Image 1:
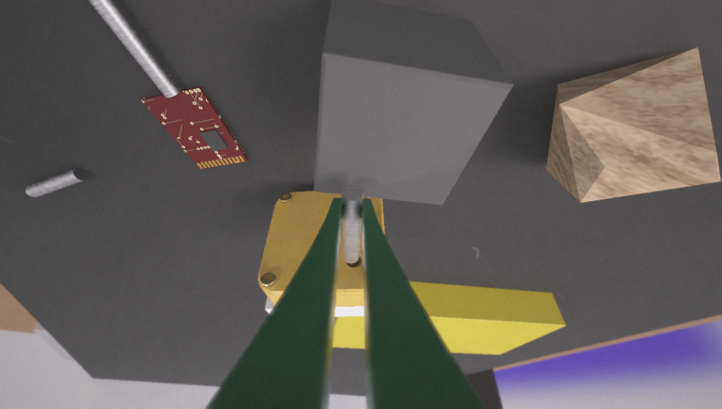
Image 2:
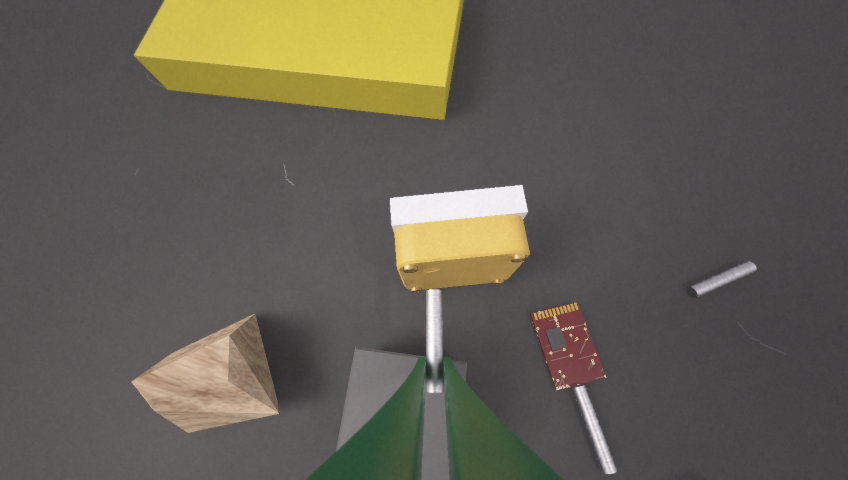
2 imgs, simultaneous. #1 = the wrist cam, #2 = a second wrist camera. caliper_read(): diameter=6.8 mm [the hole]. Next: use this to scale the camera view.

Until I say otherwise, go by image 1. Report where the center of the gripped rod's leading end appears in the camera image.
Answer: (350, 256)
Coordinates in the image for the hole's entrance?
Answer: (353, 259)
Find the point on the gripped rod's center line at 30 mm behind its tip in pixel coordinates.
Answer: (351, 205)
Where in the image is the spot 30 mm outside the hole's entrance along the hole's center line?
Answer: (346, 215)
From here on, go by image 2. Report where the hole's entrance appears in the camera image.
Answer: (430, 270)
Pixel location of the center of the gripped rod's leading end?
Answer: (434, 290)
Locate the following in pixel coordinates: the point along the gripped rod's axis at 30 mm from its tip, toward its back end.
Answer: (434, 373)
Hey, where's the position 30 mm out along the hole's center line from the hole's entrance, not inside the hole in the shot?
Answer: (438, 346)
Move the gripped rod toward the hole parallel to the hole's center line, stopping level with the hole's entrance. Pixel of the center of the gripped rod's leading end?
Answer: (431, 267)
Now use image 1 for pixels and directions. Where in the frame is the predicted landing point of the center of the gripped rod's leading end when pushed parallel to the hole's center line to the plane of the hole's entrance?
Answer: (352, 267)
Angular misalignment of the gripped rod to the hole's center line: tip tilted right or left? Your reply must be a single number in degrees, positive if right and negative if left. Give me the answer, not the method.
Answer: -6
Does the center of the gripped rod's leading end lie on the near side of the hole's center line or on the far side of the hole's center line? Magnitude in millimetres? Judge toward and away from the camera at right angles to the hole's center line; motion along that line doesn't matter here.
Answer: Near side, 3.6 mm
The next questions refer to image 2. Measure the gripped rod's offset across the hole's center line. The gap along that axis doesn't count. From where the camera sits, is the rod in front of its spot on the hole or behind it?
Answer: in front
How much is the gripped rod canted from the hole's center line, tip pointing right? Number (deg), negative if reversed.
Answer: 6
